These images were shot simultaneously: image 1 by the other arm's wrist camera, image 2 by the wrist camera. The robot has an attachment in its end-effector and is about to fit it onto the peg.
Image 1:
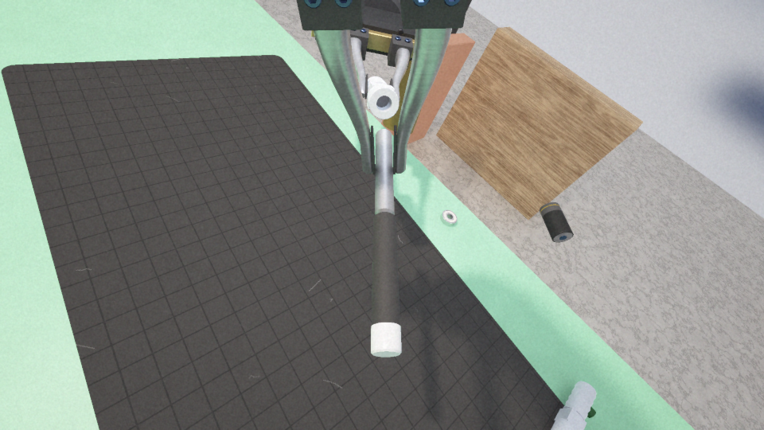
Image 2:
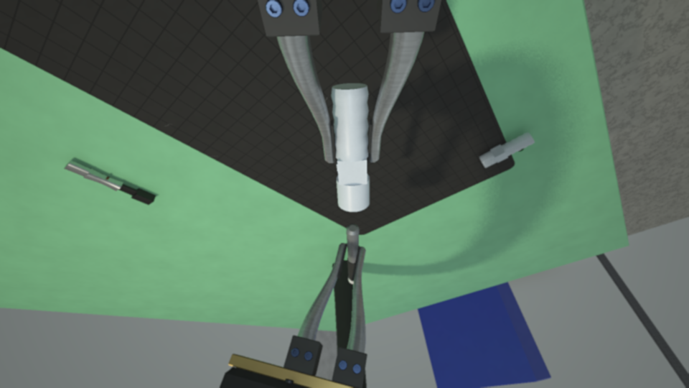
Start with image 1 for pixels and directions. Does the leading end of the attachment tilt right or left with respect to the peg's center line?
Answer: right
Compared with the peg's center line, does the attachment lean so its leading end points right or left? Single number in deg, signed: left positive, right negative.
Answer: -6.4
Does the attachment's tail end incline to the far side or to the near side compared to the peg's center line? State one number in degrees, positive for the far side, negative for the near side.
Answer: 23.9
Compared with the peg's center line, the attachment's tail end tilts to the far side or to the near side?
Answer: far side
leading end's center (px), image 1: [384, 103]
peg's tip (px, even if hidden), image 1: [383, 133]
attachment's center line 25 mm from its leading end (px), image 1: [379, 96]
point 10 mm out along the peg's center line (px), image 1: [383, 121]
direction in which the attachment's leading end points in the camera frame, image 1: [0.11, 0.50, -0.86]
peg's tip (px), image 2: [352, 228]
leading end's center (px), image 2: [353, 203]
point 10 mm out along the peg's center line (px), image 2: [352, 221]
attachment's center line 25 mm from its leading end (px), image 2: [352, 163]
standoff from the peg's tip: 29 mm
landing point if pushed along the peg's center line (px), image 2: [353, 226]
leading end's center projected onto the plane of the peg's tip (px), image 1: [384, 135]
